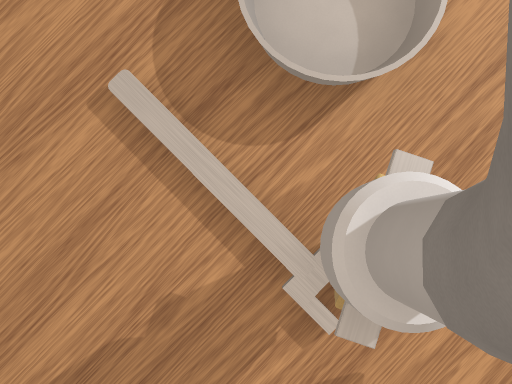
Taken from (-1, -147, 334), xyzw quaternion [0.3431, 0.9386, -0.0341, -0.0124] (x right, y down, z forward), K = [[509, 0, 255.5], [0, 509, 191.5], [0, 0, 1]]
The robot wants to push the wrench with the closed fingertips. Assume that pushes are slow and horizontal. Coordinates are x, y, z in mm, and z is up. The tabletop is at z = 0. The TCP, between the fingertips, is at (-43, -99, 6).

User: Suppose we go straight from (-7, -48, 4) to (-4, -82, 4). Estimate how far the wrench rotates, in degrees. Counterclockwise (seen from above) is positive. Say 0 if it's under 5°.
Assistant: 0

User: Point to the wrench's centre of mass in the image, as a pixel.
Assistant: (242, 203)
